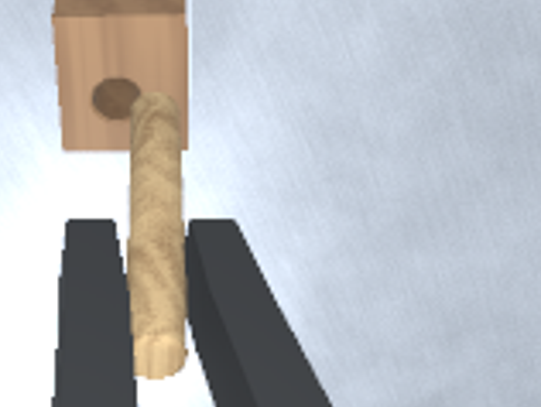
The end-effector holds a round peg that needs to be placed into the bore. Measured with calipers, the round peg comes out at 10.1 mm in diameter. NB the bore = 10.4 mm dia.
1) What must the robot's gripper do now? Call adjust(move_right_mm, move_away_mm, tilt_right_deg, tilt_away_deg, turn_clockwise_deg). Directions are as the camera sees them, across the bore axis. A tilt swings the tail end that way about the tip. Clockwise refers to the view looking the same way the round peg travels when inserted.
adjust(-8.1, -0.8, -1, 0, 0)
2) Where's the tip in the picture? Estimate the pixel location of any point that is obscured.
(155, 109)
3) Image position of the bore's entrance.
(117, 100)
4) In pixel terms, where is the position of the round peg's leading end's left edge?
(137, 108)
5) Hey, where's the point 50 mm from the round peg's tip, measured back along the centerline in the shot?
(155, 265)
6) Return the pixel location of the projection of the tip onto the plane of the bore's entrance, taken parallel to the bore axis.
(155, 105)
